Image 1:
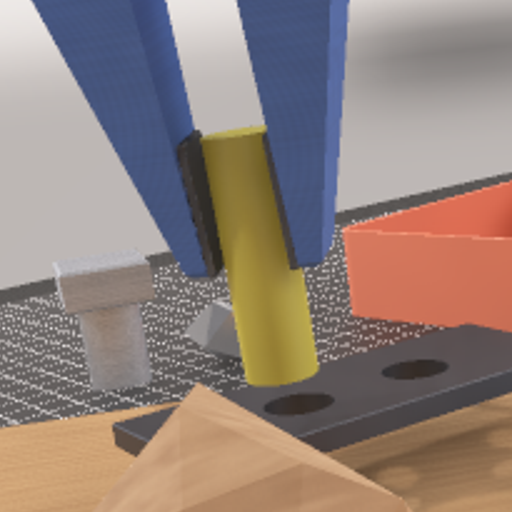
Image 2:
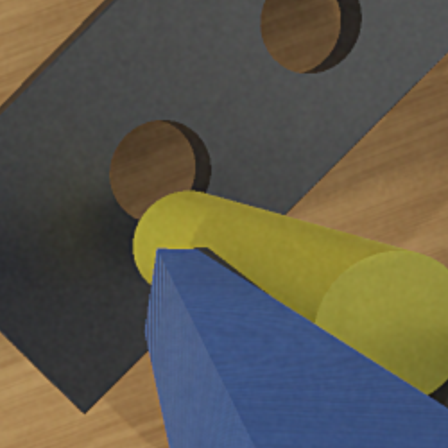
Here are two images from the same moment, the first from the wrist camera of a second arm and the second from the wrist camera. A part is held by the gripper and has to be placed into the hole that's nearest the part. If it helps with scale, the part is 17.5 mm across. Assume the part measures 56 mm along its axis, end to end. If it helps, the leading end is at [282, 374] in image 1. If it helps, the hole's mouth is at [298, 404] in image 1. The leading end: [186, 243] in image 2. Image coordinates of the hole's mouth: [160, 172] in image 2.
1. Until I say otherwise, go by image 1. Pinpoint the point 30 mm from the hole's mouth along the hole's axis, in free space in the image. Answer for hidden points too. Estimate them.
[282, 284]
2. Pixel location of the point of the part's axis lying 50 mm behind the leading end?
[244, 158]
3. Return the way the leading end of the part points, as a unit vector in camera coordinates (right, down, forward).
[0.14, 0.90, 0.40]
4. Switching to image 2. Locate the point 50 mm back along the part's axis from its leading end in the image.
[362, 316]
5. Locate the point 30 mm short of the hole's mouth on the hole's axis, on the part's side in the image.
[246, 187]
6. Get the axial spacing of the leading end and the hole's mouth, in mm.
10.9 mm
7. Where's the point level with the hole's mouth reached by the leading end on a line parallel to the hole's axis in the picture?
[158, 234]
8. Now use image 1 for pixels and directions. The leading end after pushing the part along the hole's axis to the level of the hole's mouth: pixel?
[288, 417]
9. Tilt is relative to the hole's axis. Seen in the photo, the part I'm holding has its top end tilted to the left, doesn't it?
Yes
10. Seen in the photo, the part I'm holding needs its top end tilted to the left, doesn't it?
No
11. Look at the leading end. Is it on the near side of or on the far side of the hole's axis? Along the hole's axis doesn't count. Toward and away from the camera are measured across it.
near side
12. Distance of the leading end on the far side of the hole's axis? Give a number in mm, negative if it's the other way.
-10.5
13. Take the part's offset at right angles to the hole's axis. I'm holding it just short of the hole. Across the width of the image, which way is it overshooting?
To the left.
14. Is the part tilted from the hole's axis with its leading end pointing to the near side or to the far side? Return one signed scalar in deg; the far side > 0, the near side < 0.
1
